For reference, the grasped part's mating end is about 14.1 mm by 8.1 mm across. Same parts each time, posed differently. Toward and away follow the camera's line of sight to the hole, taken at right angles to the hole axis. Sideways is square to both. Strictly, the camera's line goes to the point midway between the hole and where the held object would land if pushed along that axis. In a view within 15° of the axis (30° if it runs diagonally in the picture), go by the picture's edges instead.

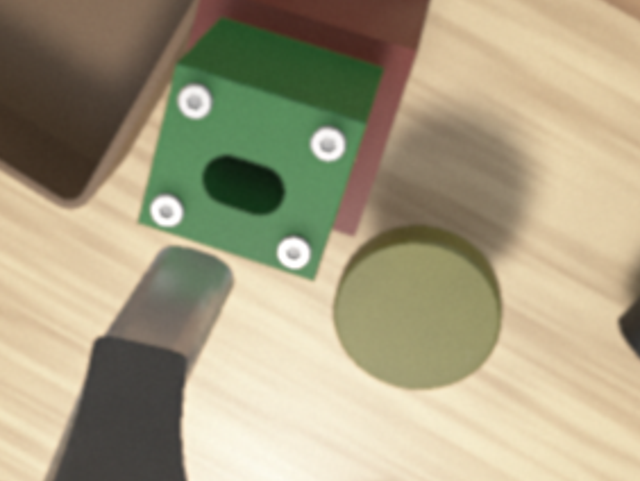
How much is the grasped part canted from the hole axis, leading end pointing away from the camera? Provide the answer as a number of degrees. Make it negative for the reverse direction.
0.0
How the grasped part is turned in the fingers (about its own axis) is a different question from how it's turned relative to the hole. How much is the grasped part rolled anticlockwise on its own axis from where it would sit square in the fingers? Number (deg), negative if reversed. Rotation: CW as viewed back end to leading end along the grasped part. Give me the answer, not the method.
0.0
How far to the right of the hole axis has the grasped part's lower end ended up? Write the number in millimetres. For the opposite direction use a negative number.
-0.1
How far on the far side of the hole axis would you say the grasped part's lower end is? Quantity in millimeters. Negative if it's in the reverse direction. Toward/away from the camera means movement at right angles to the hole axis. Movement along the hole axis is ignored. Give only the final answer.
3.9

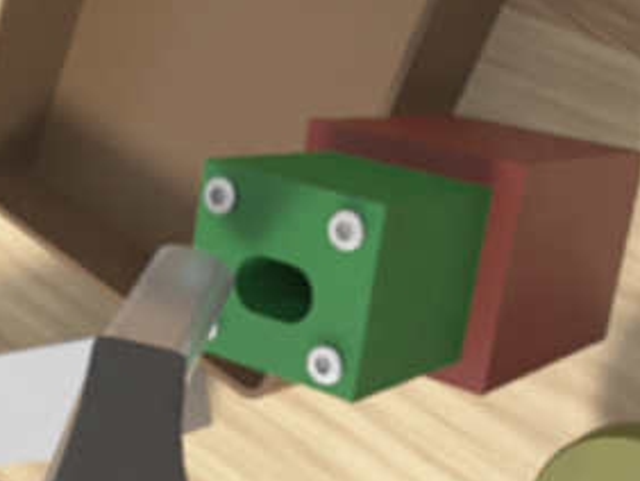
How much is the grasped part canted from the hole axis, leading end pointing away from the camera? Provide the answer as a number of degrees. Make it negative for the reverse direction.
20.4
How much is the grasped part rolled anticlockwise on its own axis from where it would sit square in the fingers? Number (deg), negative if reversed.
0.0
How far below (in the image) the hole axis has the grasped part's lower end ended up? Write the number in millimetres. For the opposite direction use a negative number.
-6.8
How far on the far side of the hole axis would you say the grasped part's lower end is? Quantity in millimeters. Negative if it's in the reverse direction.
8.3

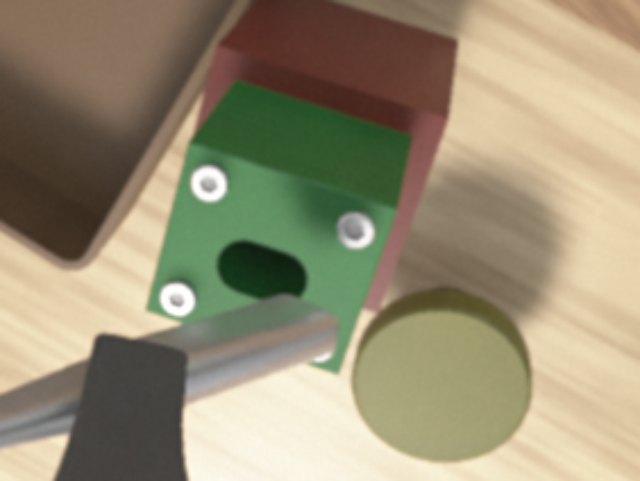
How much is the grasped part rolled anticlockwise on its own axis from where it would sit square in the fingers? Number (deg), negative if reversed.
9.5
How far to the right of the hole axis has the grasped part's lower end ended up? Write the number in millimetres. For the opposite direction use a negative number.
11.8

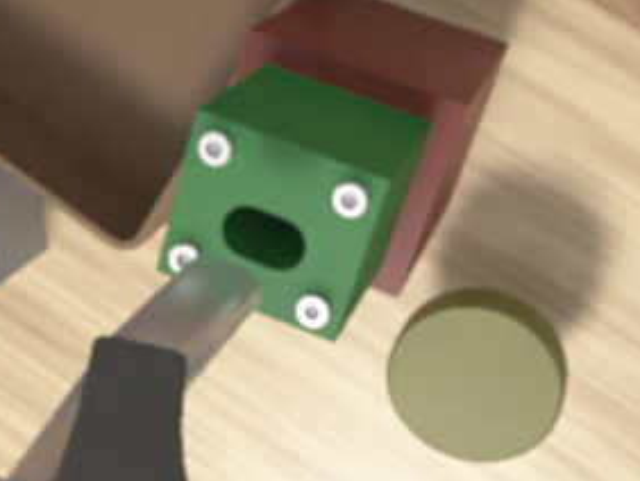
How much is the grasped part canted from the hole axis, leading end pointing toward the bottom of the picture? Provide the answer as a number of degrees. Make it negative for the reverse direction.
0.3
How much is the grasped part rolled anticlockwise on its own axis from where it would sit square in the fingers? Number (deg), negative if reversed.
0.0
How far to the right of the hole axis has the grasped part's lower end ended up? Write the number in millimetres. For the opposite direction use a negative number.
0.0
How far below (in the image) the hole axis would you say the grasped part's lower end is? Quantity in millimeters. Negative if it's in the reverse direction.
0.3
